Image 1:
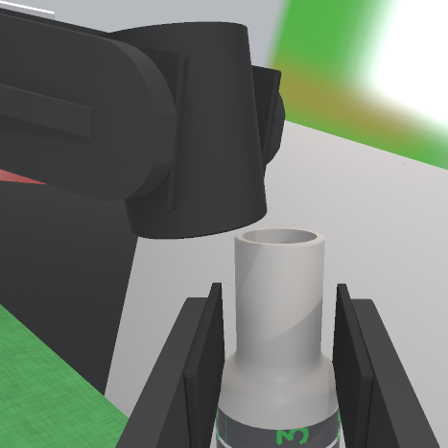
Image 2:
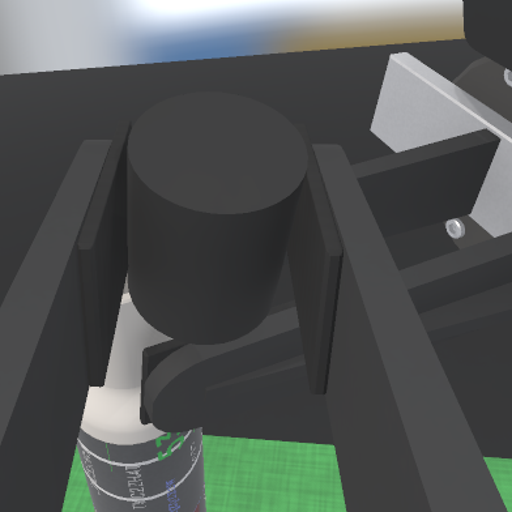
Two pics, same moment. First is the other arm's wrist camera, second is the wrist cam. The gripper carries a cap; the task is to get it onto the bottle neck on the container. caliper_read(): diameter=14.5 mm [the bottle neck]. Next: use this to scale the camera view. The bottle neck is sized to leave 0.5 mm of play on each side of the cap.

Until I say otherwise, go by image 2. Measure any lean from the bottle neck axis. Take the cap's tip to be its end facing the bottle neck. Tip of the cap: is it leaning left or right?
Left.
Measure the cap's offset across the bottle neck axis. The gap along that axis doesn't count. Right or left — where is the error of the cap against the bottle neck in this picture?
Right
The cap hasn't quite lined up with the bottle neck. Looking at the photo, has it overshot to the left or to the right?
It has overshot to the right.
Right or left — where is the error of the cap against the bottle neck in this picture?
Right
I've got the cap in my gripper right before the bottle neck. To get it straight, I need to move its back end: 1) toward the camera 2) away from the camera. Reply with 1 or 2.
2
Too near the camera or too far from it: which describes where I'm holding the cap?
Too near the camera.
